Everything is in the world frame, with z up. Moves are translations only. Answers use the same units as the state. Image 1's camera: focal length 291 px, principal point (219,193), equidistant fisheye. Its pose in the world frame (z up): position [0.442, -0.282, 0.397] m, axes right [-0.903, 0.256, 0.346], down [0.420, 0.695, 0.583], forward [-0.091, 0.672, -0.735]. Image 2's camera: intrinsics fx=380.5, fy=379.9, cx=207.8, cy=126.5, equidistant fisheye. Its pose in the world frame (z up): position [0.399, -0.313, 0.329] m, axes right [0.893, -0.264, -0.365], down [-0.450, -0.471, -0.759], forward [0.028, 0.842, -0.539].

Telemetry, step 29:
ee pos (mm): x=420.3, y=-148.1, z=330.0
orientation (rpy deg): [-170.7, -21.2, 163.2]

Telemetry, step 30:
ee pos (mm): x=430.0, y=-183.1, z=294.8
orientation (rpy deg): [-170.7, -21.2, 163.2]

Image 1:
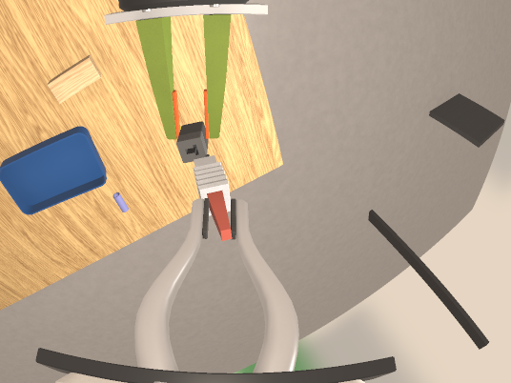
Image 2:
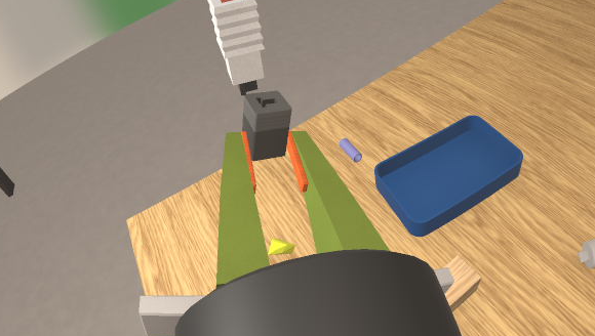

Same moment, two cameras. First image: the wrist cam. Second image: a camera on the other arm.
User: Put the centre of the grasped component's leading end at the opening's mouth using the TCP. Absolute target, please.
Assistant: x=434.4, y=-189.7, z=289.6
